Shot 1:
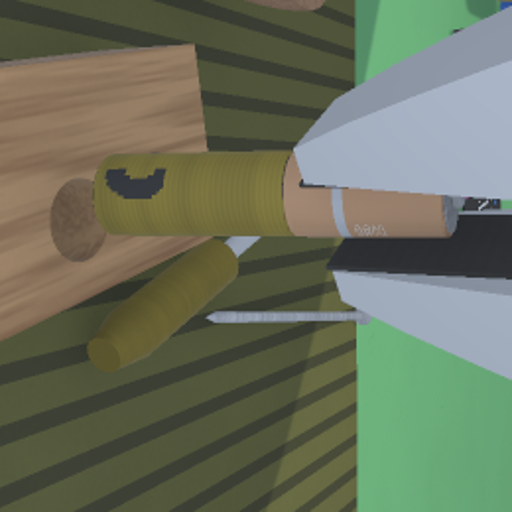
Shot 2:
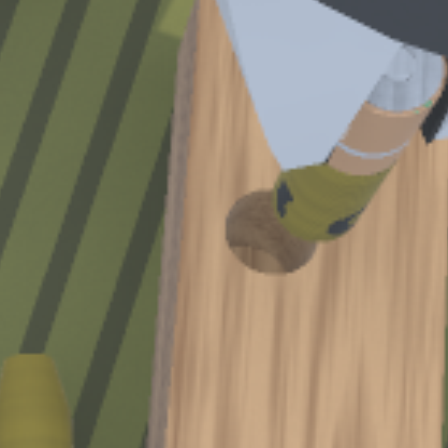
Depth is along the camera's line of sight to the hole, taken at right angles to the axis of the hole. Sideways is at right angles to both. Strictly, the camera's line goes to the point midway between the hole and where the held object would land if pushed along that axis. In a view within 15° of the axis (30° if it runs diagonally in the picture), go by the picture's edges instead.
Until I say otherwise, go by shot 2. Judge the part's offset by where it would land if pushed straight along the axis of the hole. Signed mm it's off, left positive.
-3.1 mm
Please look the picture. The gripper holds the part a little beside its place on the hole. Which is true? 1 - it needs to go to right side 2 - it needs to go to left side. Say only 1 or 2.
2
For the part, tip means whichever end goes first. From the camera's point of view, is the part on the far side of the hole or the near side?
The far side
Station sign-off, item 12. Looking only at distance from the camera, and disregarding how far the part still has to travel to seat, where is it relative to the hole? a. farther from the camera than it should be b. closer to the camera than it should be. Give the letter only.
a
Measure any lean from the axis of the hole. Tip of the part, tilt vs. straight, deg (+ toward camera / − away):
-7°
